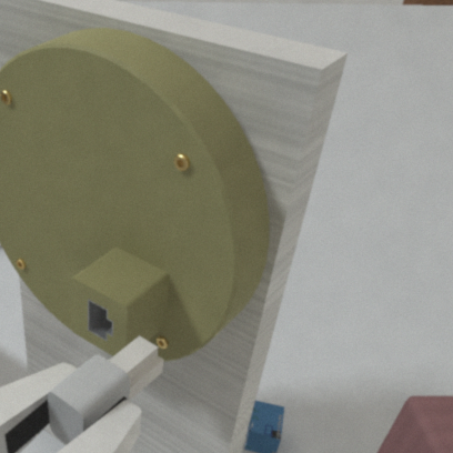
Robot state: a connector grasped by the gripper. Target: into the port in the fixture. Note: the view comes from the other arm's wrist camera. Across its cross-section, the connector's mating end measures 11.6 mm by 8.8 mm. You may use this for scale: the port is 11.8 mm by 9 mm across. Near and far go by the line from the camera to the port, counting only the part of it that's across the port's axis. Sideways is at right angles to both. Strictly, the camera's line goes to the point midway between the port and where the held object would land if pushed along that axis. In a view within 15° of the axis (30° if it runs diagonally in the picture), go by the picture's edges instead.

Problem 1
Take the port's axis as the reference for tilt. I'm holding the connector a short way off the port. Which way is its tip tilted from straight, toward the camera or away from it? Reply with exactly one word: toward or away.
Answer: toward
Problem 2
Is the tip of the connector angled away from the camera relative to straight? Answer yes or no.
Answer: no
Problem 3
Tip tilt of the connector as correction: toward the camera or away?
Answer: As correction, the tip should be tilted 2° away from the camera.
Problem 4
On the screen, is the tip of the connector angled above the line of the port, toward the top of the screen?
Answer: No
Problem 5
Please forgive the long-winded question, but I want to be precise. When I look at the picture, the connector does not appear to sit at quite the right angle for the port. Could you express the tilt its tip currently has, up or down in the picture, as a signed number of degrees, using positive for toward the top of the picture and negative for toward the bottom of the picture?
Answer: -2°
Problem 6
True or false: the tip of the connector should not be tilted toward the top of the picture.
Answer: False
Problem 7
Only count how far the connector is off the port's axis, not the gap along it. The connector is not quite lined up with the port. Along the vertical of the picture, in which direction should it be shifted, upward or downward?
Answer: Upward
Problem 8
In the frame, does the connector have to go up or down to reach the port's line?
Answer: It has to go up in the frame.
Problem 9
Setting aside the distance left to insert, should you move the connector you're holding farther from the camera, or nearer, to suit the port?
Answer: Farther
